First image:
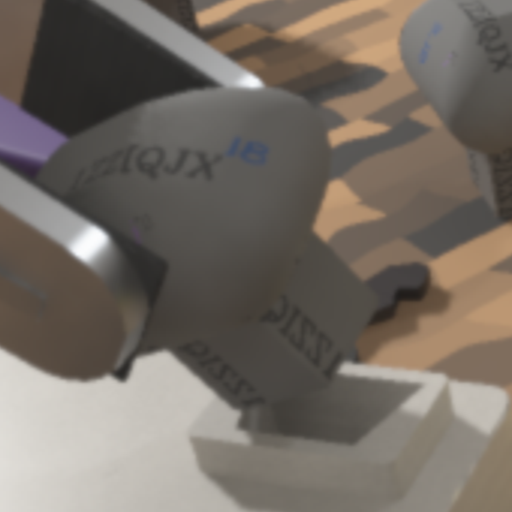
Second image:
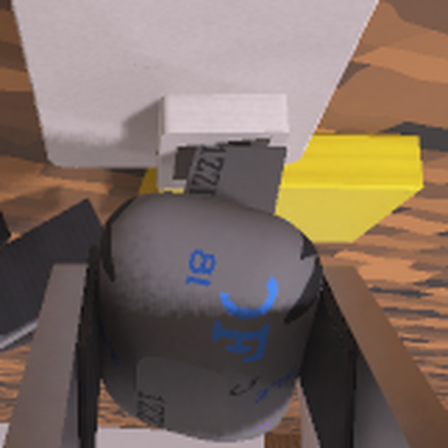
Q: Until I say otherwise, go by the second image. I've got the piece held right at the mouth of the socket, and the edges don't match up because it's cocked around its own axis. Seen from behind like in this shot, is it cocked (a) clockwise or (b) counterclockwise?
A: b

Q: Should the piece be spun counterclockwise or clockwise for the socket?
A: Clockwise

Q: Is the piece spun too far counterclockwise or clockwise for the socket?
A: Counterclockwise

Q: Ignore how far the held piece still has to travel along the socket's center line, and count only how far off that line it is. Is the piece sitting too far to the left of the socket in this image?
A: No

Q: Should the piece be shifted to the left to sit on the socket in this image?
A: Yes

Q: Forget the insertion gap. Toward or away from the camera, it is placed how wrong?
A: Too much toward the camera

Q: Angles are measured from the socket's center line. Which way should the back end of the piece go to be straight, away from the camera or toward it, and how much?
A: Away from the camera, 24.6 degrees.

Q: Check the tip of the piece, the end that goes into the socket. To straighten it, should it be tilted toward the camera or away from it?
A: Toward the camera

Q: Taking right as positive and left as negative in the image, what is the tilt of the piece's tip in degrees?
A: 13.2°

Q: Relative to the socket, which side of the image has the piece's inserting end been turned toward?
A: Right

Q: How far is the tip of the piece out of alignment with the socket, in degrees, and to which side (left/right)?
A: 13.2 degrees, right
